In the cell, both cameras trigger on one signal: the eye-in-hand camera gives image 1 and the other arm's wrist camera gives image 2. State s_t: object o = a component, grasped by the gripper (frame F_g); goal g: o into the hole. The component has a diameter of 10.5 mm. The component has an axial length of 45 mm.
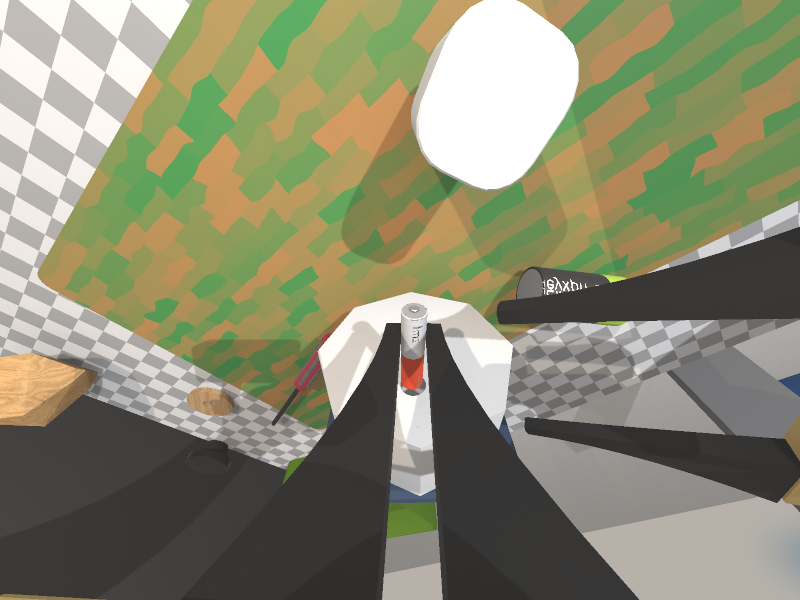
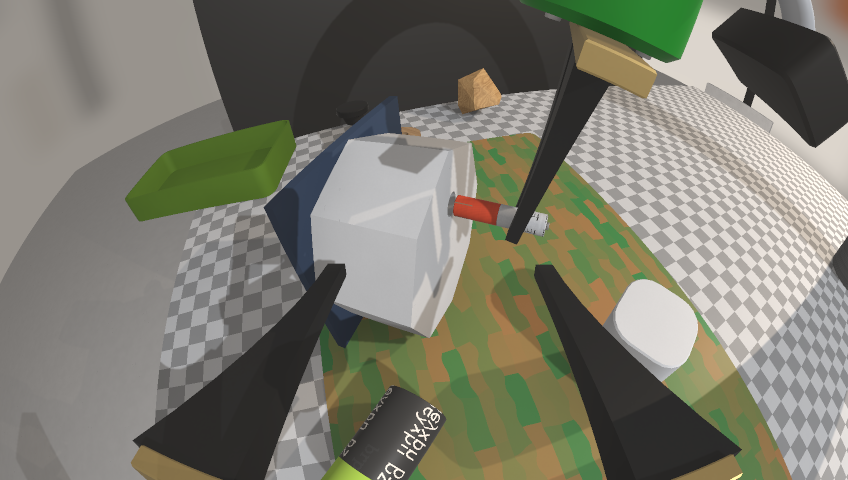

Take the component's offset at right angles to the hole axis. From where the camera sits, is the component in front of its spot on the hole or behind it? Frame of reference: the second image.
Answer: behind
